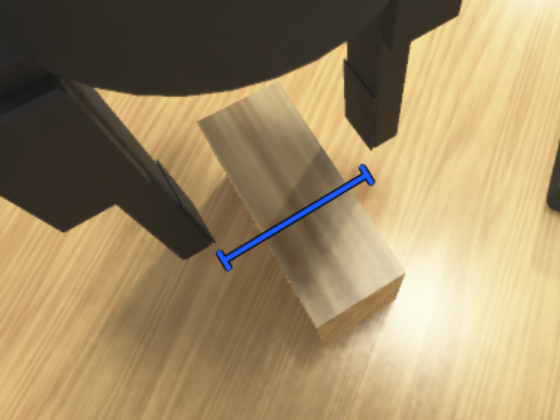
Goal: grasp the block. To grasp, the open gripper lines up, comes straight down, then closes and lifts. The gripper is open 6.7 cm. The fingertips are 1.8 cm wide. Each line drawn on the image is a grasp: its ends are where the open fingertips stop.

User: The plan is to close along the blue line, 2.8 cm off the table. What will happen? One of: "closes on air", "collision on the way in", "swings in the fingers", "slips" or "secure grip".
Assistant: secure grip
